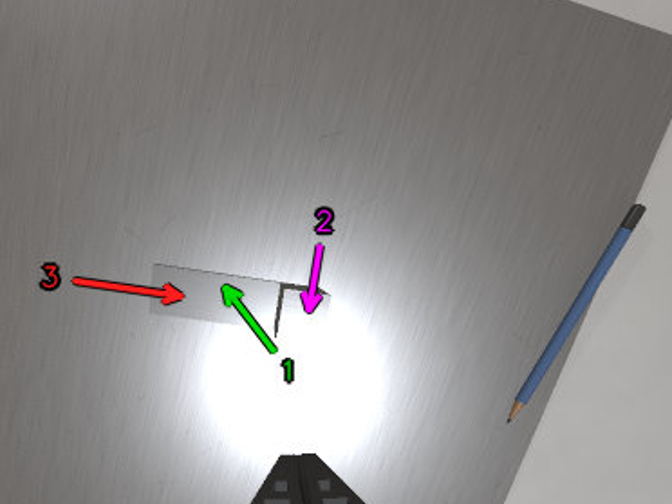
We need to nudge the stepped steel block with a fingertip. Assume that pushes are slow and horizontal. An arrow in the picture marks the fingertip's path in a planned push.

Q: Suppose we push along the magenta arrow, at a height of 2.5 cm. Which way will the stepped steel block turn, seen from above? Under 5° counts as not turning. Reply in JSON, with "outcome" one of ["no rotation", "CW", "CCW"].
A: {"outcome": "CW"}
